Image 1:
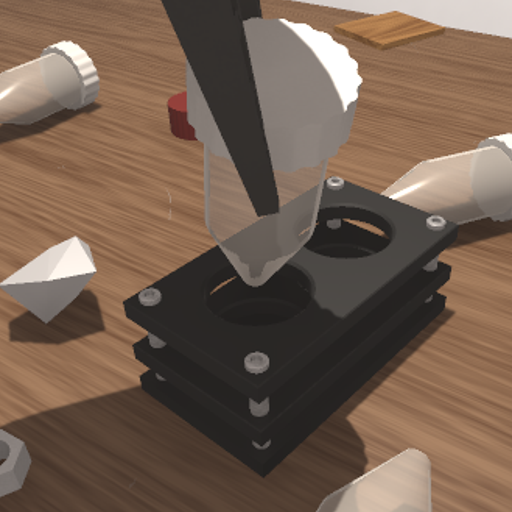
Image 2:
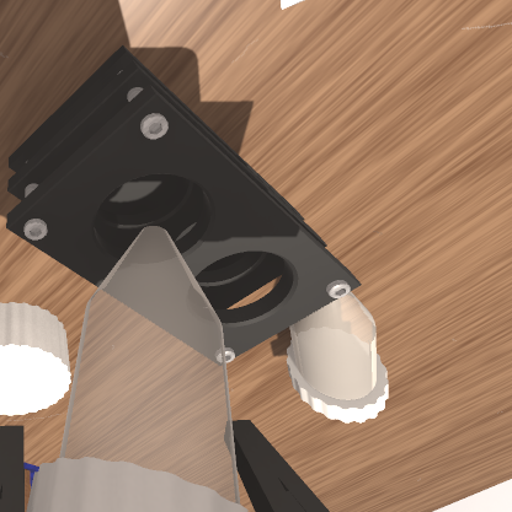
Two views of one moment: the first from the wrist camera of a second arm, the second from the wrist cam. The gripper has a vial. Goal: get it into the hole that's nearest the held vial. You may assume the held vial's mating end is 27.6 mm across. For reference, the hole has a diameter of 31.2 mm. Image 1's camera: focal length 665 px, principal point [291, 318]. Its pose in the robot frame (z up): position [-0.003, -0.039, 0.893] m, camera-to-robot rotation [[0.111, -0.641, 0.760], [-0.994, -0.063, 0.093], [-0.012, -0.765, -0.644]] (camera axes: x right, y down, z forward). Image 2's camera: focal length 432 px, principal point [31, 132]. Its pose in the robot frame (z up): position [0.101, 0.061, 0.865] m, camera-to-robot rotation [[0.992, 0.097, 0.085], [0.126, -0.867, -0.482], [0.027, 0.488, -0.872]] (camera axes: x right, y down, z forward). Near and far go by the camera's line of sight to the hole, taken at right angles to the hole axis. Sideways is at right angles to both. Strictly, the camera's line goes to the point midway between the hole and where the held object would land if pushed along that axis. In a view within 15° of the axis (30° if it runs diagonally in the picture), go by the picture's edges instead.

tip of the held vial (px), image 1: [254, 276]
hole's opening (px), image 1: [258, 288]
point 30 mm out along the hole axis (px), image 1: [252, 194]
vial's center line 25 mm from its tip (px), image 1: [260, 215]
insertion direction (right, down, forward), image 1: [0.01, 0.77, 0.64]
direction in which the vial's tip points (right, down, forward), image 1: [-0.10, 0.55, 0.83]
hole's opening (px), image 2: [153, 224]
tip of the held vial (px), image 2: [154, 235]
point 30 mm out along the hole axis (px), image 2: [193, 322]
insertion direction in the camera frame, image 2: [-0.03, -0.49, 0.87]
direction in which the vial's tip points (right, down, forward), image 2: [0.25, -0.57, 0.78]
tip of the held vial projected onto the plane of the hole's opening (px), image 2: [149, 222]
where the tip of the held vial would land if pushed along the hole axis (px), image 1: [255, 290]

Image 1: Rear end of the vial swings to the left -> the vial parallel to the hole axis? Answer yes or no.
yes

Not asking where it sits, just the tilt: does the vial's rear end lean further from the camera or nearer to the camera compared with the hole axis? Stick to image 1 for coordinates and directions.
nearer

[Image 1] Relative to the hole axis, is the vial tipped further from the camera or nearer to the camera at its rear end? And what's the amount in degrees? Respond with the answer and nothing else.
16.7 deg nearer

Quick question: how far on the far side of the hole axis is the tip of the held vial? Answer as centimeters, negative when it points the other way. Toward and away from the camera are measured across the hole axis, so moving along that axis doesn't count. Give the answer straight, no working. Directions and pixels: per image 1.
-0.1

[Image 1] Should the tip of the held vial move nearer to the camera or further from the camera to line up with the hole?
further
